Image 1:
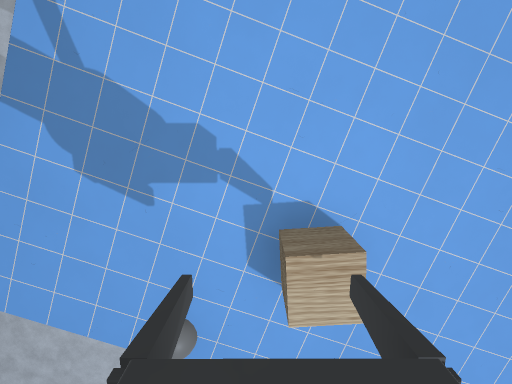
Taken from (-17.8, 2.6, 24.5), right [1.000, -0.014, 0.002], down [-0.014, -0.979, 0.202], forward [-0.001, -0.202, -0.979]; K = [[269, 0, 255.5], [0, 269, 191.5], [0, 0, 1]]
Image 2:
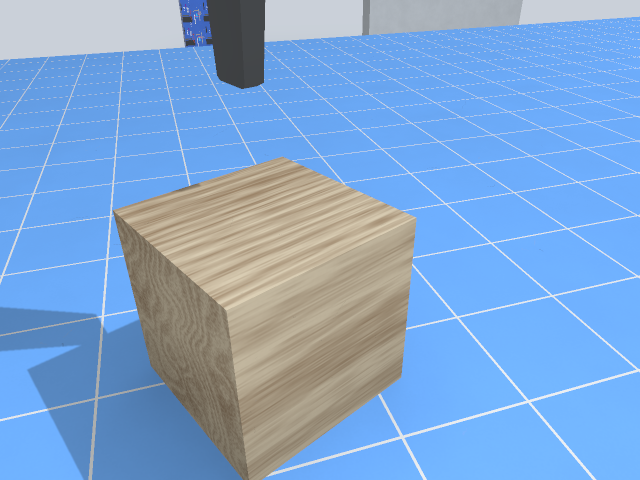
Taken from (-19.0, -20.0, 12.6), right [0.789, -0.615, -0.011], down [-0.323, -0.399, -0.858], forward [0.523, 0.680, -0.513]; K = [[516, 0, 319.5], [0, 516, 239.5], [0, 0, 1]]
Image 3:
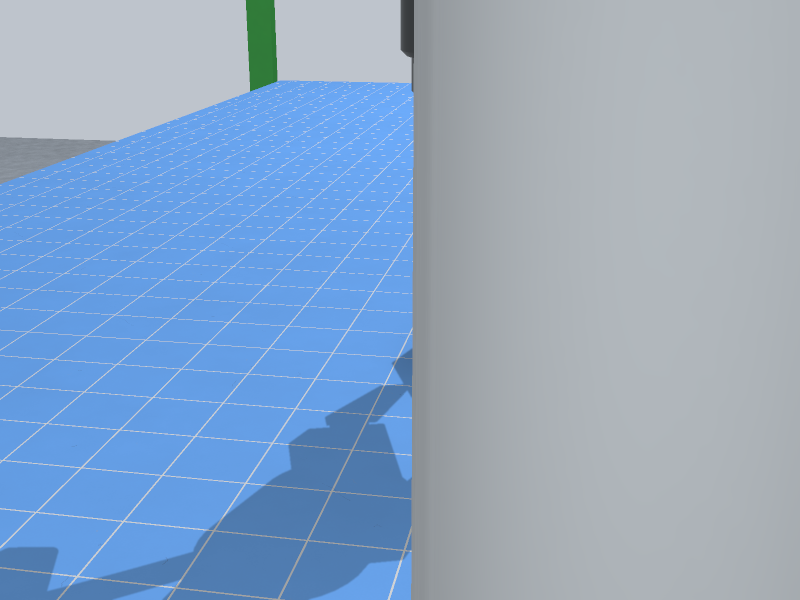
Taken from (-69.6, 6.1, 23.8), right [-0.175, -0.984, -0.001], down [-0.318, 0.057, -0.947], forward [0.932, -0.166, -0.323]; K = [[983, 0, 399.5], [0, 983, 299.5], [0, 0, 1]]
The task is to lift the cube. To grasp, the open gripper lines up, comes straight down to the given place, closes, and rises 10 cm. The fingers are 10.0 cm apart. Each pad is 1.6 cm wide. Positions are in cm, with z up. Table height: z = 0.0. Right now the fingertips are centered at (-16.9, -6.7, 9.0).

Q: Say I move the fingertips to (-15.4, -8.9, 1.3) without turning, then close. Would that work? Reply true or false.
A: false
